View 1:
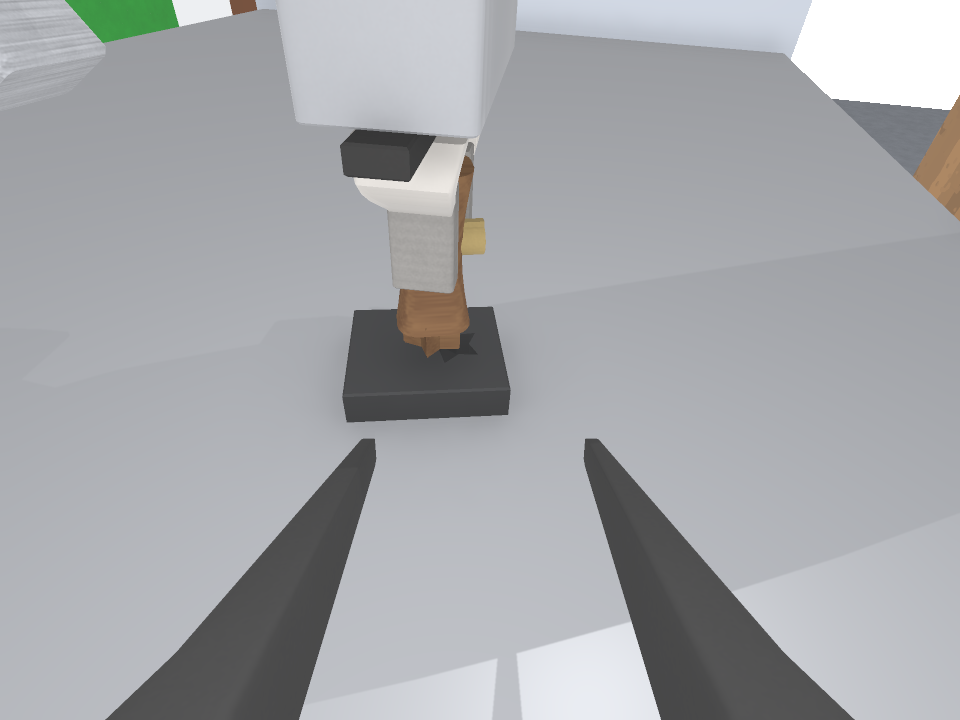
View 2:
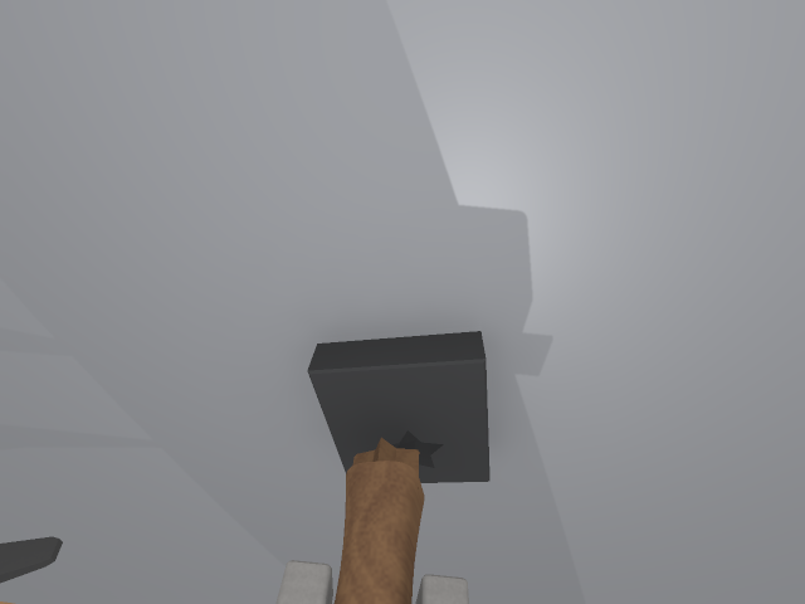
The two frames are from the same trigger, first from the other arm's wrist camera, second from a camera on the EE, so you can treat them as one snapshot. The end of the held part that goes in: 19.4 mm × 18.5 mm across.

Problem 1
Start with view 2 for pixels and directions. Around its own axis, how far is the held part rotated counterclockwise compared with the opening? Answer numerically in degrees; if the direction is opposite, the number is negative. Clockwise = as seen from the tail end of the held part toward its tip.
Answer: 3

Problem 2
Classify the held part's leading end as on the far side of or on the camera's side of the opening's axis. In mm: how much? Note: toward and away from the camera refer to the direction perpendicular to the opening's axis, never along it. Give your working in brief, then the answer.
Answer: View 2: tip at (388, 458), opening at (412, 452)
View 1: tip at (433, 340), opening at (452, 344)
Let g be the gap along the axis, d the offset away from view 2's camera, and s the offset to the right in view 2
s ≈ -7.0 mm
In view 2 it looks 2.0 mm out along the axis: 0.81 g + 0.58 d + 0.02 s = 2.0
In view 1 it looks -6.5 mm across the axis (right is positive): 0.99 d + 0.12 s = -6.5
Solving: g = 6.7 mm, d = -5.7 mm
Final answer: camera's side, 5.7 mm
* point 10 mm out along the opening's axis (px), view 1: (452, 321)
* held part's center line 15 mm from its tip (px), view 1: (432, 304)
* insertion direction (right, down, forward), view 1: [-0.04, 0.77, 0.64]
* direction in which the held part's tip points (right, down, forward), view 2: [0.07, -0.57, 0.82]
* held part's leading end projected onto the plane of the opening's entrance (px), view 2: (390, 439)
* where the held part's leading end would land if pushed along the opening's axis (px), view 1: (433, 355)
